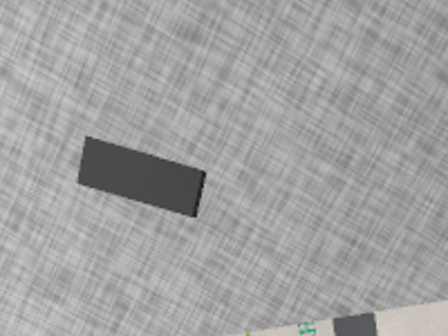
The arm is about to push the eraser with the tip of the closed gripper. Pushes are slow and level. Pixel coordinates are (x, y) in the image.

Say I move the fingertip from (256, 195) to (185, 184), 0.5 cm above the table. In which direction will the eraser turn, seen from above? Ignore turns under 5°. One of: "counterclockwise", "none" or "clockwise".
none

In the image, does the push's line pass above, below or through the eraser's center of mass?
Through it

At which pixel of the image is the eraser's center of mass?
(142, 177)
